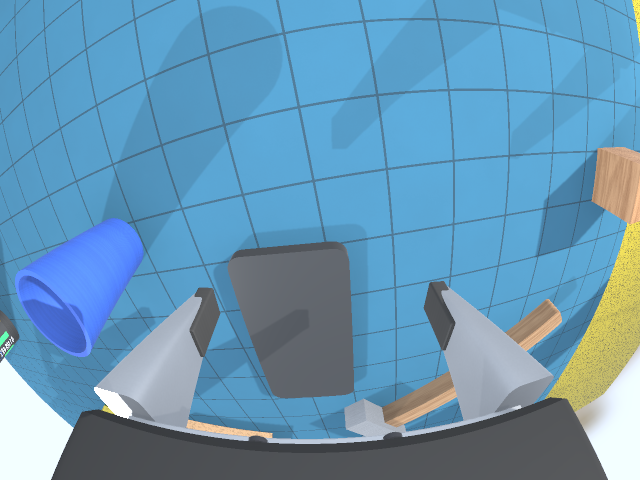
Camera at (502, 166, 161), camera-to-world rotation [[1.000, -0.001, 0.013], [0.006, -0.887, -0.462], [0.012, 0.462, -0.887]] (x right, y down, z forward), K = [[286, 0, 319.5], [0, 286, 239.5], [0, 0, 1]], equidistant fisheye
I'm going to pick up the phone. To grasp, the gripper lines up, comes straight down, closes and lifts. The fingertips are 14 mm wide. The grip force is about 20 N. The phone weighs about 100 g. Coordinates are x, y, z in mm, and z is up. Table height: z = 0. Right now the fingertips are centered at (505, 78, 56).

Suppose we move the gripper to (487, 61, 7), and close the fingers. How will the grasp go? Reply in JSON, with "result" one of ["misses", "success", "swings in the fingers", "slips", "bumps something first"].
{"result": "success"}

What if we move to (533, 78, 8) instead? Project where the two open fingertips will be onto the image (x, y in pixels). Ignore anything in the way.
(282, 253) and (442, 248)

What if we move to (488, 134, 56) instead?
(160, 195) and (410, 185)

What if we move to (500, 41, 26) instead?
(233, 315) and (392, 312)

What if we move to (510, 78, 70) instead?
(219, 321) and (444, 313)
